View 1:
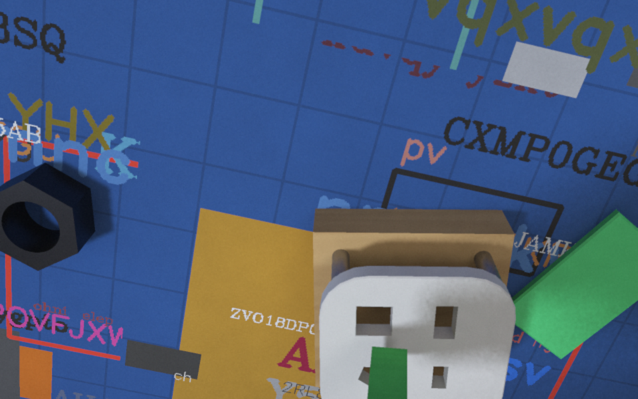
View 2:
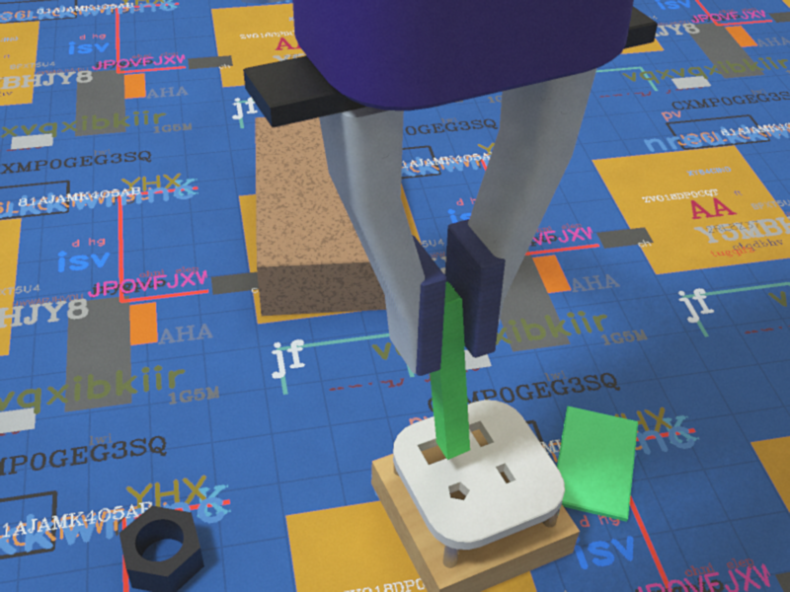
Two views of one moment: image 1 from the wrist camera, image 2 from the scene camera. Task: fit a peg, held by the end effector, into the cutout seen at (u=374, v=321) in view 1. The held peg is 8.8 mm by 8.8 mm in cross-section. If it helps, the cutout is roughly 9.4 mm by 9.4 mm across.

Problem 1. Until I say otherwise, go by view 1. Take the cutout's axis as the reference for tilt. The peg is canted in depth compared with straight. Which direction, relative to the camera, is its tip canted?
Away from the camera
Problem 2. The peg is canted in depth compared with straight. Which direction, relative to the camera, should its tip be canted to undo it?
Toward the camera
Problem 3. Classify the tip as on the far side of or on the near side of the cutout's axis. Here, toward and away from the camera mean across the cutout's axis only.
Far side
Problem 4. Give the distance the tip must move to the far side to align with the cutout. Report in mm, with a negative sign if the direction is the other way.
-6.5
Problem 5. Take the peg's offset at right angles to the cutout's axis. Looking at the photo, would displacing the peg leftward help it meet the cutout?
Yes
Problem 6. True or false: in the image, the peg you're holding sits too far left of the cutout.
False
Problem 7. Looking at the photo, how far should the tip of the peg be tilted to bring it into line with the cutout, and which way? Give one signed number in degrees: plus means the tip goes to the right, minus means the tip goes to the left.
-5°
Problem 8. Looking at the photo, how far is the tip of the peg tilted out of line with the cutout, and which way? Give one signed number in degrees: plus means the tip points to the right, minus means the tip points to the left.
5°
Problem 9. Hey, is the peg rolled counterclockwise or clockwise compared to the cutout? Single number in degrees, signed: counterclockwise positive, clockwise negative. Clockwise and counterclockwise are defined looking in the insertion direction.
0
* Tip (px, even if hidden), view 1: (388, 361)
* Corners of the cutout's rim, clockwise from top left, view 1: (356, 306), (393, 307), (391, 336), (355, 335)
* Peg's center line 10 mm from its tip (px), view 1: (387, 387)
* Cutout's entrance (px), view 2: (434, 450)
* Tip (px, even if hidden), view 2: (453, 446)
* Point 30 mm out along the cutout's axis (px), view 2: (440, 397)
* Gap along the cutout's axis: 8.1 mm
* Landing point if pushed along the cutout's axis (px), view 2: (451, 460)
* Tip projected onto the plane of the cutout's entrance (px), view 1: (386, 340)
